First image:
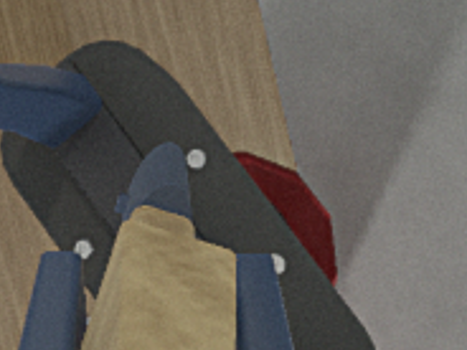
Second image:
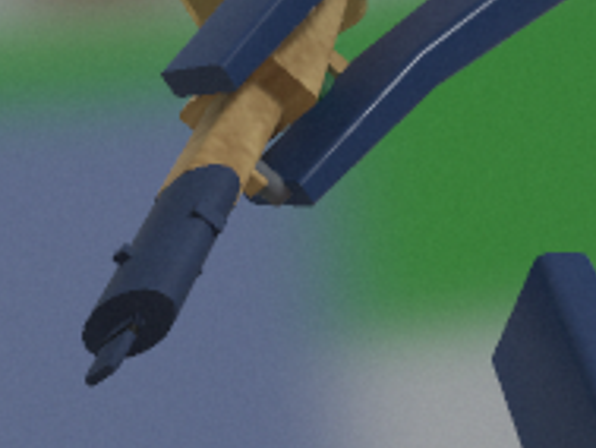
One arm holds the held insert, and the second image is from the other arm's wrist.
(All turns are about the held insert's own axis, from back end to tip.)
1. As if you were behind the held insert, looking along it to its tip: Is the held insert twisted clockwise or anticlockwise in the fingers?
Clockwise

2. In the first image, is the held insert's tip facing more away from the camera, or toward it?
Away

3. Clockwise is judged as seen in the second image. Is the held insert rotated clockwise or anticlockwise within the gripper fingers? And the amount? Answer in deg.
Anticlockwise, 18°

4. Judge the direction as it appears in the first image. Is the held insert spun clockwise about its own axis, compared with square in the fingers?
Yes
